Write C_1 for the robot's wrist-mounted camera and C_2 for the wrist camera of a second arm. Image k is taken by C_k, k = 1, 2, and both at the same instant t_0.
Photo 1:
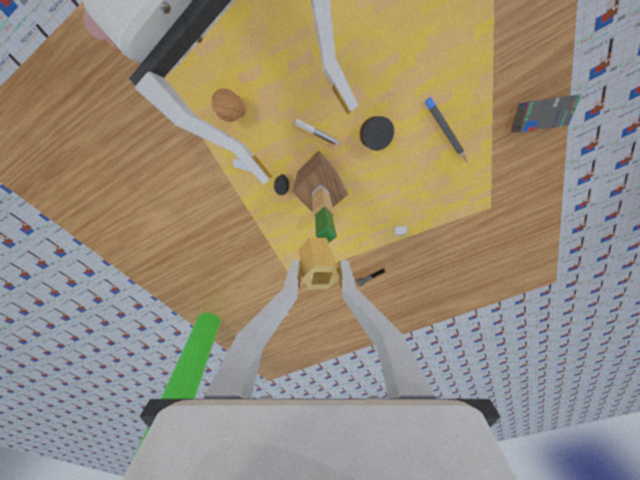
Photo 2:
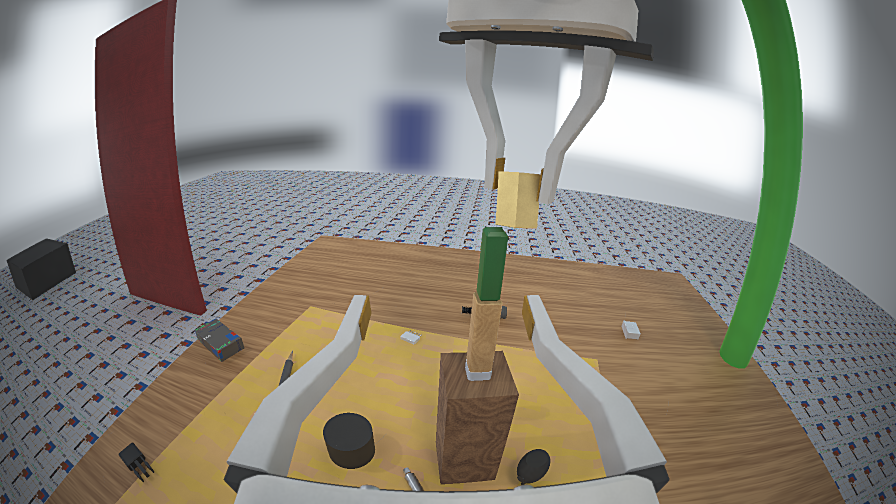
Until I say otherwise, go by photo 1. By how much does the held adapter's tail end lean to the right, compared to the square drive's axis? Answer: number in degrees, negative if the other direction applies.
6
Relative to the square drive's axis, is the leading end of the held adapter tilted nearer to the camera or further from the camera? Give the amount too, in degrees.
Nearer, 9°
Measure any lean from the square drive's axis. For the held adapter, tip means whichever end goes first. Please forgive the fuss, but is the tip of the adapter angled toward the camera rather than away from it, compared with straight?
Yes
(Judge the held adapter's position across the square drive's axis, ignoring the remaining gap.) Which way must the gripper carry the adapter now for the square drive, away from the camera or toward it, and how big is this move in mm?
Toward the camera, 8.4 mm.
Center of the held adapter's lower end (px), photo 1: (315, 249)
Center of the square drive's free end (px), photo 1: (326, 237)
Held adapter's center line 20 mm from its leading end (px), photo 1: (319, 267)
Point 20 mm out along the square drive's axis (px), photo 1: (328, 251)
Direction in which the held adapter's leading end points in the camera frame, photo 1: [-0.16, -0.63, 0.76]
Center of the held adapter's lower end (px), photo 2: (516, 225)
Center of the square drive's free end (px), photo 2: (495, 229)
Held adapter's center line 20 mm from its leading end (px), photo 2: (519, 190)
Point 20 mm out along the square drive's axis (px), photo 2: (499, 195)
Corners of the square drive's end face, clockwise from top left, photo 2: (484, 226), (502, 226), (506, 232), (488, 232)
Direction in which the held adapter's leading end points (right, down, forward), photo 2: [-0.05, 0.97, 0.23]
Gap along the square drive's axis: 2.6 mm
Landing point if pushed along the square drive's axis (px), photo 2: (516, 229)
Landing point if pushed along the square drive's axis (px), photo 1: (315, 247)
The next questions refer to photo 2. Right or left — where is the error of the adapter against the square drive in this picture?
Right
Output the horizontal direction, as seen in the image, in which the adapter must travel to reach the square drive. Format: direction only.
left
